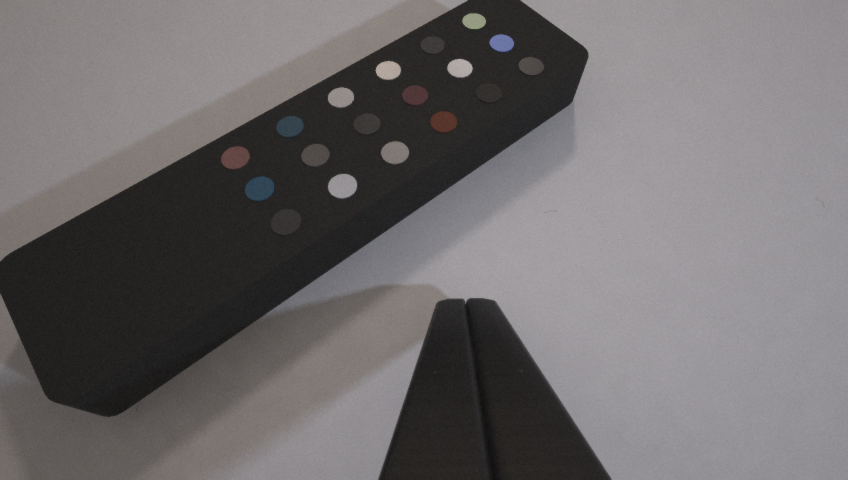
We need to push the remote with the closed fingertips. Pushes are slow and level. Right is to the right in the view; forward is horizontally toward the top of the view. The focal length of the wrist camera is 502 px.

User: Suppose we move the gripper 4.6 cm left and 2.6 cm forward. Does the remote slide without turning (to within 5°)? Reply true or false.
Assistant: false

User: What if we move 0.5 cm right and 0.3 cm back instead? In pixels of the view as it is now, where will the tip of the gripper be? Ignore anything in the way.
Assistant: (488, 320)

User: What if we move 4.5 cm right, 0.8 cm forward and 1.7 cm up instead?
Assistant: (680, 244)
